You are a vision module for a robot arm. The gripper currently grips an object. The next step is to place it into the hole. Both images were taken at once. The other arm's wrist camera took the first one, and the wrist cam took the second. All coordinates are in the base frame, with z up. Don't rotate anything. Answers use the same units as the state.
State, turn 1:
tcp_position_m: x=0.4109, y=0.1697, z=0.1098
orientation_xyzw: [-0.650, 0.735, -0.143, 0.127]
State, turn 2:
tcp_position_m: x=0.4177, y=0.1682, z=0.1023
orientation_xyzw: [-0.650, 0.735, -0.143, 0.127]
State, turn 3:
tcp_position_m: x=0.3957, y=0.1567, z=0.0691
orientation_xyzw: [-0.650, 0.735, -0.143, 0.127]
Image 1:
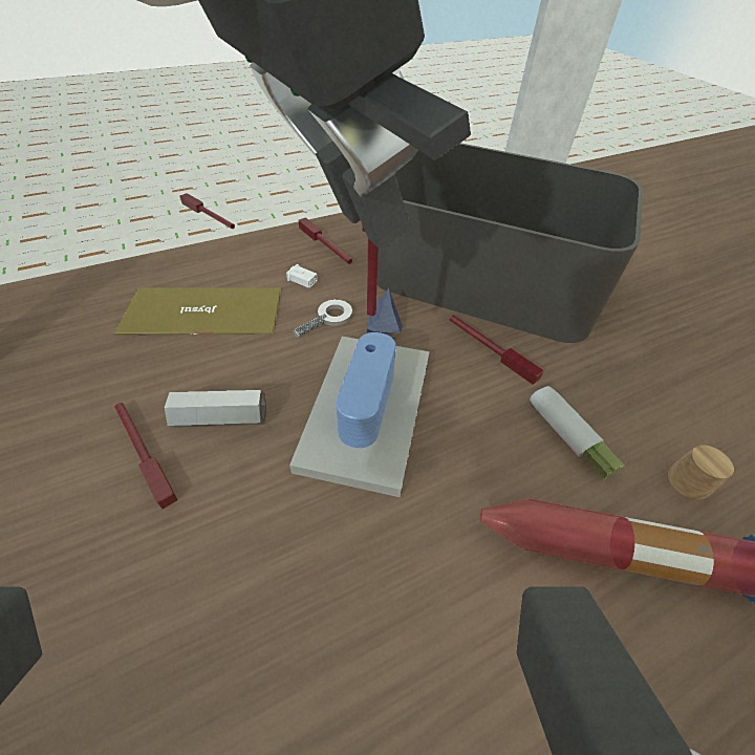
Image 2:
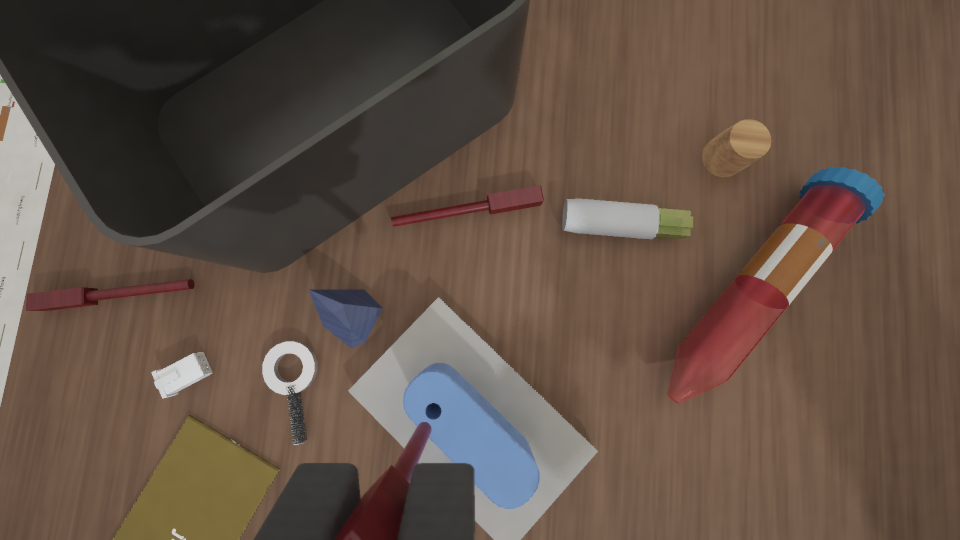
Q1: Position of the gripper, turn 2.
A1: x=0.4177, y=0.1682, z=0.1023
